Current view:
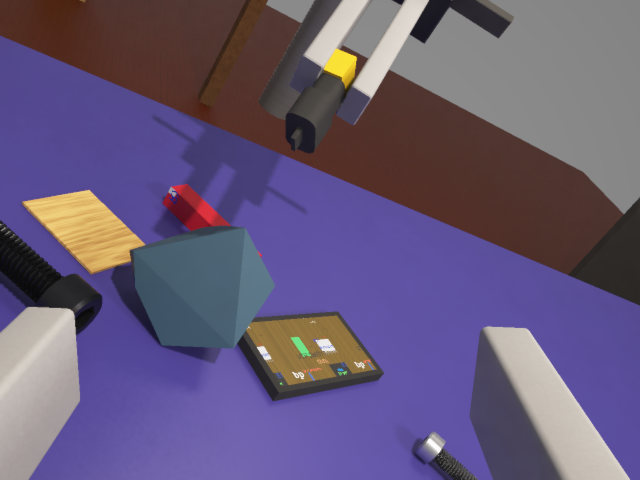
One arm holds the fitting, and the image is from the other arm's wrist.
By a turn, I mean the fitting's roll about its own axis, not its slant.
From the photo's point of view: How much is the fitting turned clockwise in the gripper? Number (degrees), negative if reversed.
-16
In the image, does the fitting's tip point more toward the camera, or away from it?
Toward
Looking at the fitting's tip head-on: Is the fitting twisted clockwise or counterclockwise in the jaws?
Counterclockwise
